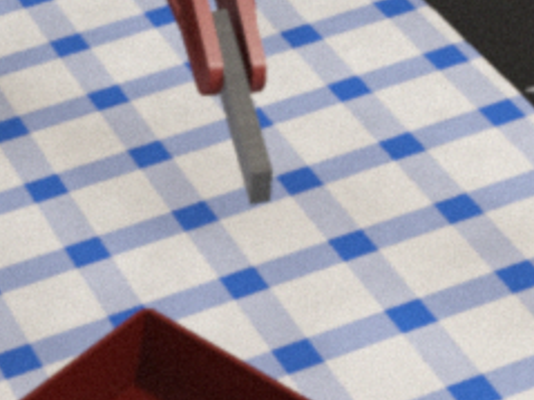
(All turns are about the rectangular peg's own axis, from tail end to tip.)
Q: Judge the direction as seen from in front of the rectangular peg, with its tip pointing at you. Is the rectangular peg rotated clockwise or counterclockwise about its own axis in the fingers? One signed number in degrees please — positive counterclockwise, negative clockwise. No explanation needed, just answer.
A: 15
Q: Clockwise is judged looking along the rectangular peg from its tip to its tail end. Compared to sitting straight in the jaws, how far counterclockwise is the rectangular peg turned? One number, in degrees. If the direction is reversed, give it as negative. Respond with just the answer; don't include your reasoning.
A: 15
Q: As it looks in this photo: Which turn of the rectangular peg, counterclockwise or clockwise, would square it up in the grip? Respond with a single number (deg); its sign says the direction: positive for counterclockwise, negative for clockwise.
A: -15
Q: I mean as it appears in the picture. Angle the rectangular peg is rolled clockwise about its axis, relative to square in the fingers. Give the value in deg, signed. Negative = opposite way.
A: -15
